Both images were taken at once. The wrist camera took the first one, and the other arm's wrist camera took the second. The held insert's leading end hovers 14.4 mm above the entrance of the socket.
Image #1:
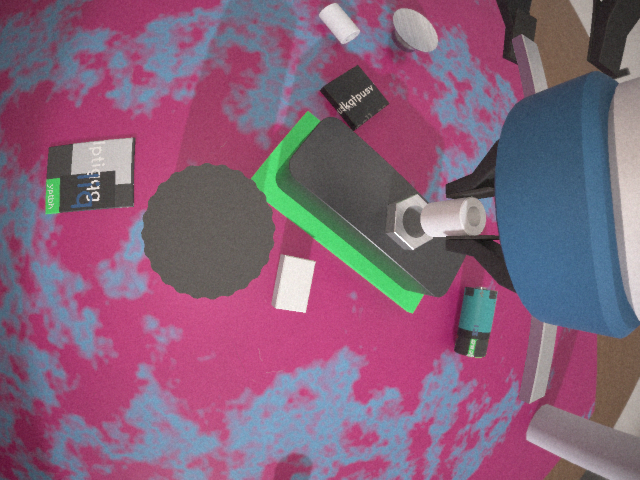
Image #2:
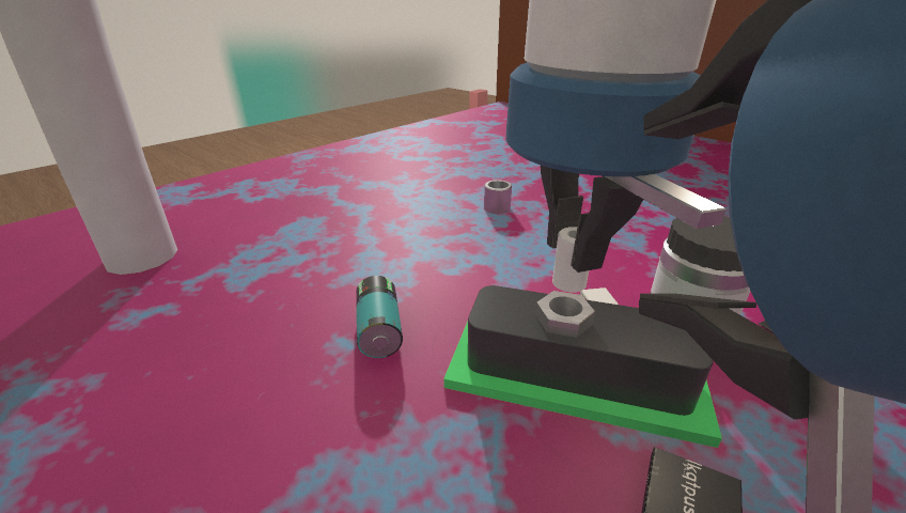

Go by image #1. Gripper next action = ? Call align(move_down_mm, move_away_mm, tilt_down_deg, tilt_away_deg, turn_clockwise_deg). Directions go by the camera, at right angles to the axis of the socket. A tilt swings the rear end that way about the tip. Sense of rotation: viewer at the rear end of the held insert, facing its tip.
align(0.0, -0.1, 0, 0, 0)
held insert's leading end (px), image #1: (433, 219)
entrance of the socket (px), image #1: (416, 221)
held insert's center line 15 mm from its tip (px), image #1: (455, 218)
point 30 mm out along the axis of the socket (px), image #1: (456, 217)
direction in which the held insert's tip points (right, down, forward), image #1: [-0.32, -0.02, 0.95]
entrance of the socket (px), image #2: (565, 306)
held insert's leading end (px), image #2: (569, 282)
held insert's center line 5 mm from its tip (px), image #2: (570, 274)
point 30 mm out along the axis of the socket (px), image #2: (573, 255)
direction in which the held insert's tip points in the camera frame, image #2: [0.01, 0.86, 0.50]
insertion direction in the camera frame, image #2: [0.01, 0.86, 0.51]
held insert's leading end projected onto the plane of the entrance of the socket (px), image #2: (565, 306)
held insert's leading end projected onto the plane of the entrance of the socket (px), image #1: (416, 221)
